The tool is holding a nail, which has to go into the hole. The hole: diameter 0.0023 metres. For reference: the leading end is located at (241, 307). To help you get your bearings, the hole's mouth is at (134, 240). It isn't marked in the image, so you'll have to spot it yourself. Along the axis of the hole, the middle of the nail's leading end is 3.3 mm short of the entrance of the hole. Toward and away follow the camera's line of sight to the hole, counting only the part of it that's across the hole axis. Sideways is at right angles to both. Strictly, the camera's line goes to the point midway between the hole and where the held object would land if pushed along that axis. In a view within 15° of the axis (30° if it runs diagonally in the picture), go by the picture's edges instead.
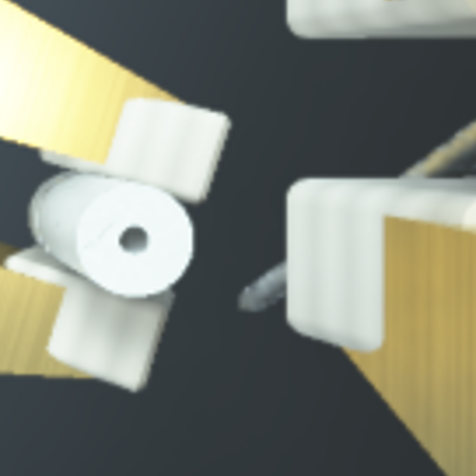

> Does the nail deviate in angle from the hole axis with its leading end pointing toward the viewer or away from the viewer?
away
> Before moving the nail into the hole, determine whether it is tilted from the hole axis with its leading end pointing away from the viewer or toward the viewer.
away
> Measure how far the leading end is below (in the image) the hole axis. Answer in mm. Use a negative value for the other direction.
1.5
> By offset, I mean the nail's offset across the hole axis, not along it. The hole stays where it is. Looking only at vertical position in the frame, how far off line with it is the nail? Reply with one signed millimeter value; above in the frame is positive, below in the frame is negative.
-1.5 mm
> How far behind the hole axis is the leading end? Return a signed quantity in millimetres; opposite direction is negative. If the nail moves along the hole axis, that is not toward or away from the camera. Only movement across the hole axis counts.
8.4
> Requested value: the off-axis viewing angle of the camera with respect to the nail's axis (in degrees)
22°
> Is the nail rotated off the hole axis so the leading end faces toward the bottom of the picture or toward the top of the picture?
down
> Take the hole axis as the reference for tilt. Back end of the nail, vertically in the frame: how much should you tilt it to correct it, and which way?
20°, down
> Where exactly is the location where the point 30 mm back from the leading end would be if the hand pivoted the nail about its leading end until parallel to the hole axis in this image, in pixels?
(440, 399)
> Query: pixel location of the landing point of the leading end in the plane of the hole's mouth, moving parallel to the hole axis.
(227, 301)
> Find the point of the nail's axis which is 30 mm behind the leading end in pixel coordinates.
(420, 183)
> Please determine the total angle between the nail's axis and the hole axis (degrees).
22°
